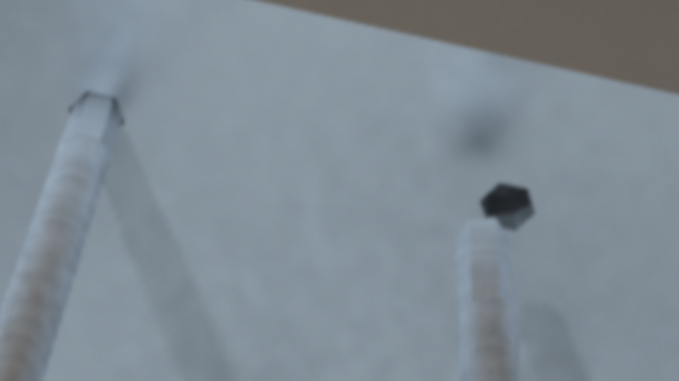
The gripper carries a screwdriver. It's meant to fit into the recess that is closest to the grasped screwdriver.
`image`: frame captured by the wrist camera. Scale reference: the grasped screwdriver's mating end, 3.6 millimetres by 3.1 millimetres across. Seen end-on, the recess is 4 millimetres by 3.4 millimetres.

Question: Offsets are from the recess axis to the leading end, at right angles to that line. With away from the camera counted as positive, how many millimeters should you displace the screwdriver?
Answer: 1.9 mm
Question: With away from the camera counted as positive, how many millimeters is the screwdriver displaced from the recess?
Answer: -1.9 mm
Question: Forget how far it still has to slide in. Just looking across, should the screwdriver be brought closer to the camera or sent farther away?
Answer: farther away
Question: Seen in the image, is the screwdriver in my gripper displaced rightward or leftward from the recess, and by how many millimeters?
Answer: Leftward, 1.7 mm
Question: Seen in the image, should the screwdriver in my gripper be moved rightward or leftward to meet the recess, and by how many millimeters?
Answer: Rightward, 1.7 mm
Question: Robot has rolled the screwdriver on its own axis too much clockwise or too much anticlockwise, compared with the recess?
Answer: anticlockwise
